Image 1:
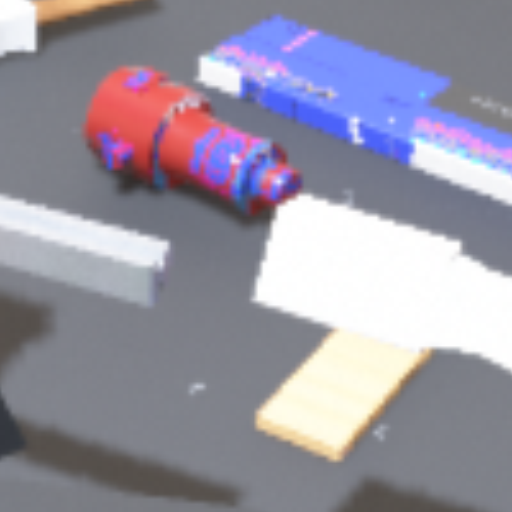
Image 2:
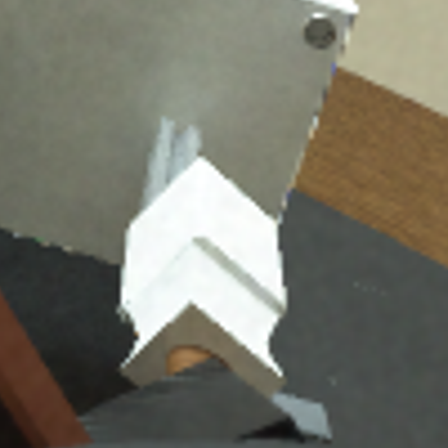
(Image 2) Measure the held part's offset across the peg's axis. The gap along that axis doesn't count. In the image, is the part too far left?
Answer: No
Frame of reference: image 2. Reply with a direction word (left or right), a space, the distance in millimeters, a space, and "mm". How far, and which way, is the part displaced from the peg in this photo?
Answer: right 5 mm
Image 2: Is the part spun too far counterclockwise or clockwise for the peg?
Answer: Clockwise
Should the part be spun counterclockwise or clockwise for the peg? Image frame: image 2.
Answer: Counterclockwise
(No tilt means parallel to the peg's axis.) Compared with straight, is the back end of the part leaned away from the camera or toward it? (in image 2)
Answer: Away from the camera
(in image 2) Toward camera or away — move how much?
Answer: 7 mm away from the camera.
